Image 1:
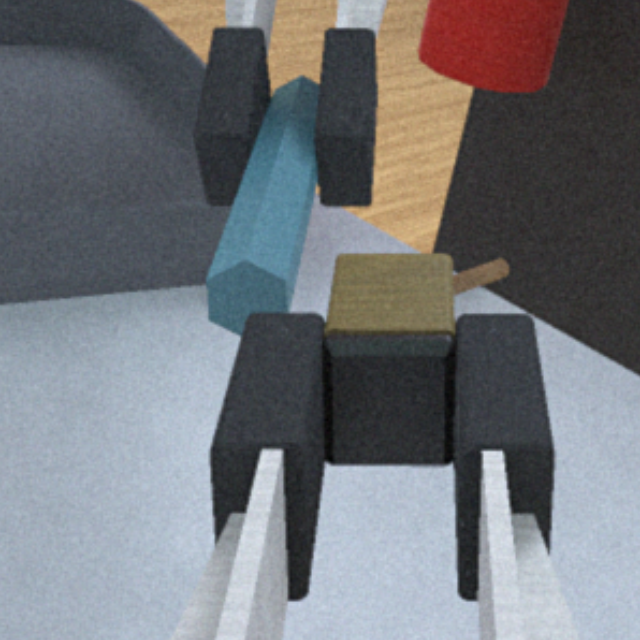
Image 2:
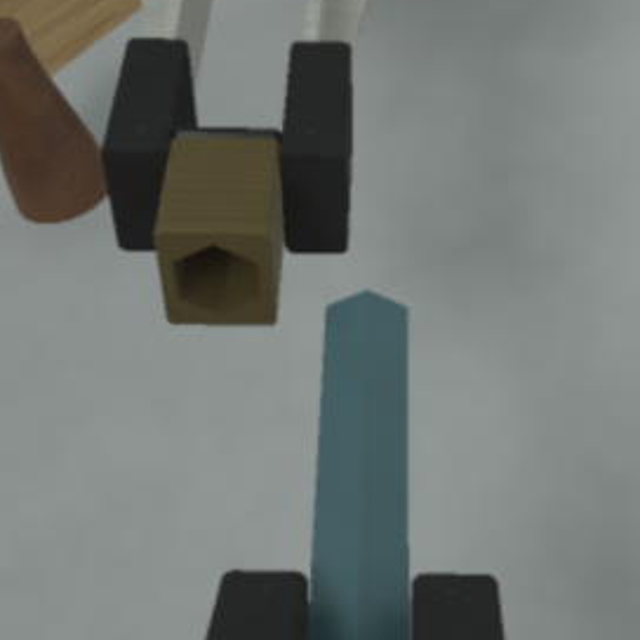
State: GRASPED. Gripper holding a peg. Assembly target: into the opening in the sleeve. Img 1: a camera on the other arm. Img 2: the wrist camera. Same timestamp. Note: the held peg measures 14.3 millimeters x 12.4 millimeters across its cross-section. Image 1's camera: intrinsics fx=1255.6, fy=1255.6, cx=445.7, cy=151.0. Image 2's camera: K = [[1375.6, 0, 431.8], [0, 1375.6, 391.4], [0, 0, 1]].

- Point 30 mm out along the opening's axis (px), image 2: (197, 430)
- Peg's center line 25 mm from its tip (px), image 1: (266, 233)
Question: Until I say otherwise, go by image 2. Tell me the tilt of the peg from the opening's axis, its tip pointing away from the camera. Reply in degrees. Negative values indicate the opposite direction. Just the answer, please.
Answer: 0
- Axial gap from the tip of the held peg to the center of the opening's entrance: 7 mm
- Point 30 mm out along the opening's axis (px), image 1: (398, 228)
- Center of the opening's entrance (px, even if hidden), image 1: (394, 311)
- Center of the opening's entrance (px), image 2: (217, 280)
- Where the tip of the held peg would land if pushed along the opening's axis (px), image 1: (241, 322)
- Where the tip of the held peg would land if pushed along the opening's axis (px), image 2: (368, 292)
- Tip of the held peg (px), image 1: (247, 300)
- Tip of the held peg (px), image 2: (367, 323)
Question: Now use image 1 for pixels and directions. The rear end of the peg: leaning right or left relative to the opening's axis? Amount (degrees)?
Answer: 0°
